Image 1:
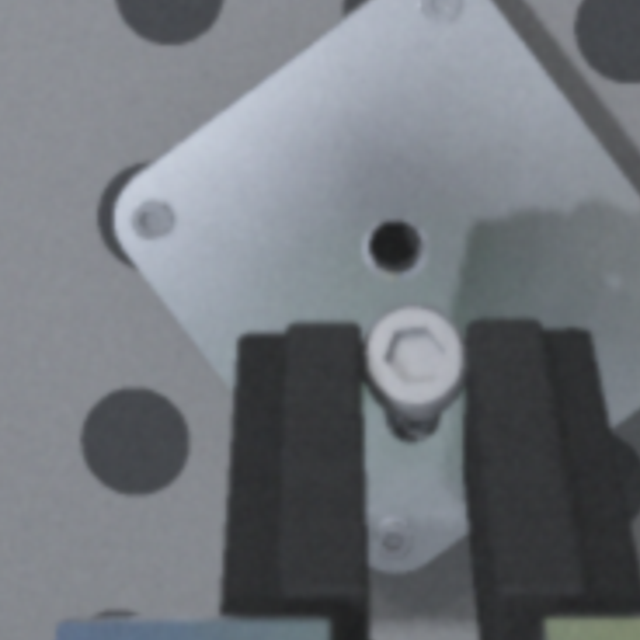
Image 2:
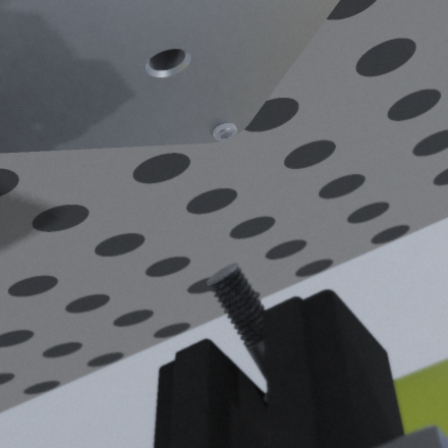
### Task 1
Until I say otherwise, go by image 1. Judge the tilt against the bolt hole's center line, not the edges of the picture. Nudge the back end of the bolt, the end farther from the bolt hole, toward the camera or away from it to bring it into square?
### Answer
Away from it
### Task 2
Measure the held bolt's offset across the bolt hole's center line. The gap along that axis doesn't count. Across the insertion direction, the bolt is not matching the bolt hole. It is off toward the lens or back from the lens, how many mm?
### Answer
Back from the lens, 5.2 mm.
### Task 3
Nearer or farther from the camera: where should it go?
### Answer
nearer
